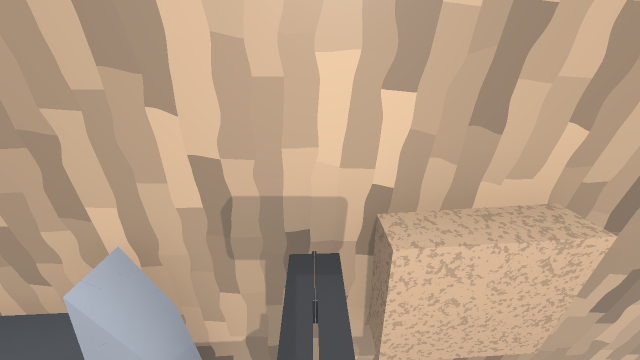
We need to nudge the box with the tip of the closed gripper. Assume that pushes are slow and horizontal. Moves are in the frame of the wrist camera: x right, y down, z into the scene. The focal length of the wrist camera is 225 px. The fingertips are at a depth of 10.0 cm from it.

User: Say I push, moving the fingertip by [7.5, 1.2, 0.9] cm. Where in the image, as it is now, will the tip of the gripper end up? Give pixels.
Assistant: [471, 280]

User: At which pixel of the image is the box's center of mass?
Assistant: [462, 288]

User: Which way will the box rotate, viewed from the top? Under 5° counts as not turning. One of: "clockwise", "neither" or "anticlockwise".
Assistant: clockwise
